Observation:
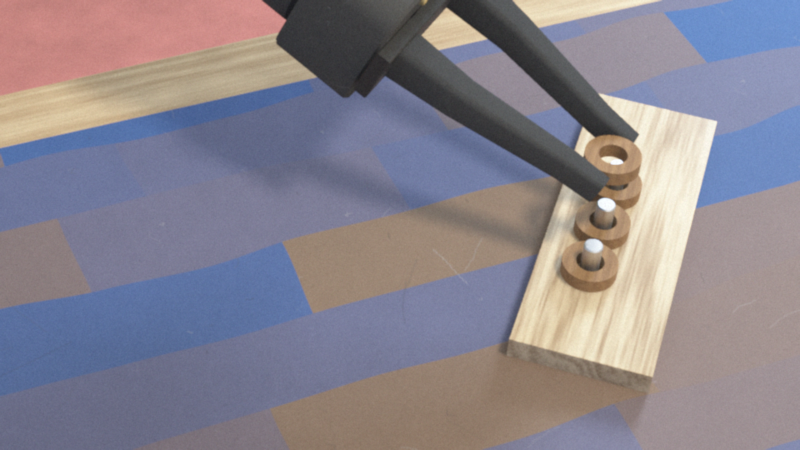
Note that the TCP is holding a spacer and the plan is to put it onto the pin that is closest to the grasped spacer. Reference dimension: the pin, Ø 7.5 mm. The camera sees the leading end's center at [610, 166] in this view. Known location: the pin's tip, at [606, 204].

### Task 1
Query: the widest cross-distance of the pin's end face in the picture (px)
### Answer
17 px

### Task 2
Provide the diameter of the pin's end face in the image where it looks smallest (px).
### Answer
11 px

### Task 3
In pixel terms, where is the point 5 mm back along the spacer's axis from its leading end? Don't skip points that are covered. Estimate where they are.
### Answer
[612, 156]

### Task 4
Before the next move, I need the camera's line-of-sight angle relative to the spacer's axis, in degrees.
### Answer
49 degrees

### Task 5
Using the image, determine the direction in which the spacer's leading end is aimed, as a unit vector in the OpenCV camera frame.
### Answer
[-0.06, 0.71, 0.70]

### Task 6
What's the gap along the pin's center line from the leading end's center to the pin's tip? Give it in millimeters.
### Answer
19.9 mm

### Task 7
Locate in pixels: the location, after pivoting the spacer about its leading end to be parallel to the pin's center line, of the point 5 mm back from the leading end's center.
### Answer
[612, 156]

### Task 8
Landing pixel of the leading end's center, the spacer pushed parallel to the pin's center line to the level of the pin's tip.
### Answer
[603, 203]

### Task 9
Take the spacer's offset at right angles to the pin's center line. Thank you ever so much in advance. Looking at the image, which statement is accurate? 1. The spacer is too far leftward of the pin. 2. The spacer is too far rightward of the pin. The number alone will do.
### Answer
1

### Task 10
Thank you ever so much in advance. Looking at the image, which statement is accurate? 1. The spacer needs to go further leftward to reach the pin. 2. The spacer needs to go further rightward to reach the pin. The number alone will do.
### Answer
2

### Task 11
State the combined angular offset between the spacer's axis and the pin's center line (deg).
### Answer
0 degrees
